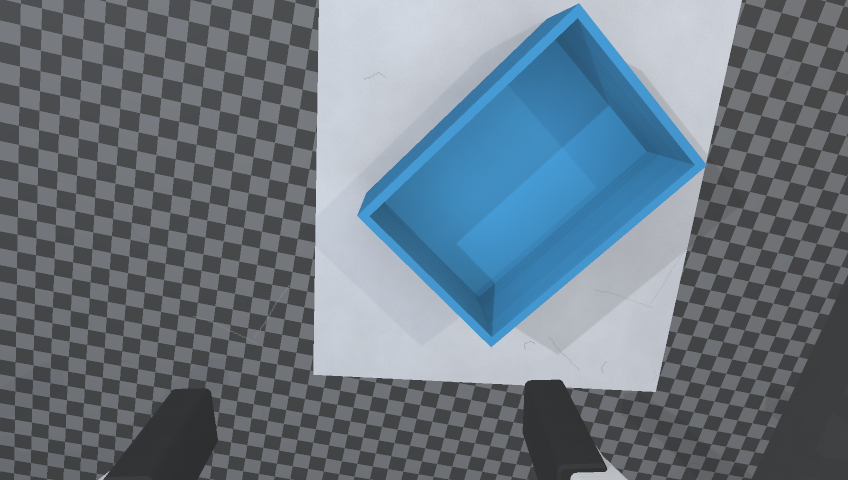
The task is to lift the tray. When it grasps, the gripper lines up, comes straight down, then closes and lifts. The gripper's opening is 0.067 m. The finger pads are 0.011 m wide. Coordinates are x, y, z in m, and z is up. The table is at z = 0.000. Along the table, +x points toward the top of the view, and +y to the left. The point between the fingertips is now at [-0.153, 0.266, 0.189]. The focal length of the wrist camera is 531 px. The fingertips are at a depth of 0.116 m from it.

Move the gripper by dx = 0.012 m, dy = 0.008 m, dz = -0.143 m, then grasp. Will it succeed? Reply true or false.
true
